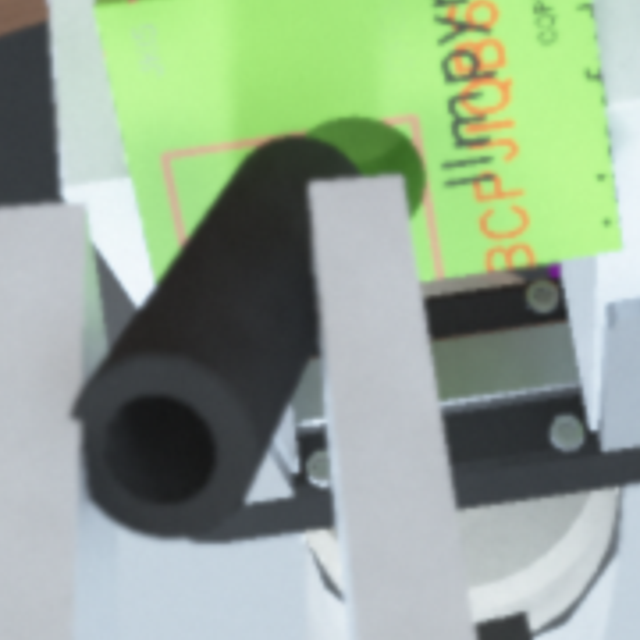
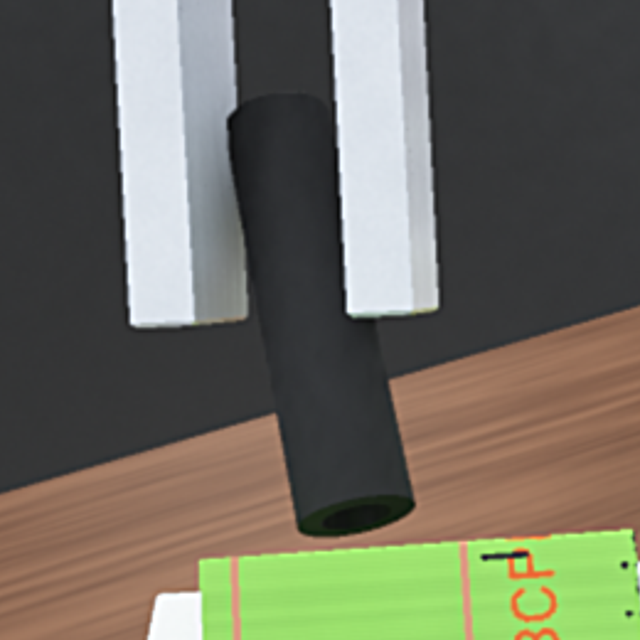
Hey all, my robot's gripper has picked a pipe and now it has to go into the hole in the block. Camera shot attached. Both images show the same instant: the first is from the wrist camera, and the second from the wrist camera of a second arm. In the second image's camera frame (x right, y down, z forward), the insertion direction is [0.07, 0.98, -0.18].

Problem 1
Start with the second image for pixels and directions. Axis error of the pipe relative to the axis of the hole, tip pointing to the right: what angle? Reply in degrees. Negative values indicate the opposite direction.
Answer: +8
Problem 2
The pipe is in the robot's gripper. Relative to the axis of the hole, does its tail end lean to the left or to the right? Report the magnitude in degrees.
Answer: Left, 8 deg
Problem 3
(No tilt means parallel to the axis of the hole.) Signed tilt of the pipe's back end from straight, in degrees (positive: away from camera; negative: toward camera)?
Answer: +14°
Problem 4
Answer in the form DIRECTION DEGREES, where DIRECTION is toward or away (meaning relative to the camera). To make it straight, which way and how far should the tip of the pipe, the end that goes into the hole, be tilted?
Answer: away 14
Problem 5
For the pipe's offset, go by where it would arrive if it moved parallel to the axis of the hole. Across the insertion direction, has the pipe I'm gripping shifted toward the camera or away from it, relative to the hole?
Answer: It has shifted away from the camera.
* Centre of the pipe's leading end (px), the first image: (299, 205)
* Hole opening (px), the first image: (353, 181)
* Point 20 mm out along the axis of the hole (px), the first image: (363, 314)
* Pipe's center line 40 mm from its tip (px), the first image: (186, 402)
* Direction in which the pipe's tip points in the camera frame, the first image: [0.18, -0.15, 0.97]
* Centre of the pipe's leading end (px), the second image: (356, 517)
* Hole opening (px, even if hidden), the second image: (404, 549)
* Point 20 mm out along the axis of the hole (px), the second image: (392, 349)
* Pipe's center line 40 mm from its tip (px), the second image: (287, 174)
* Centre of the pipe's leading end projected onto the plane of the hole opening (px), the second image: (358, 553)
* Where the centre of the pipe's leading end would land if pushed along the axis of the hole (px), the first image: (298, 184)
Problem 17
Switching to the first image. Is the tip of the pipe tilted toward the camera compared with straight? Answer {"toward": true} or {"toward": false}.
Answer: {"toward": false}
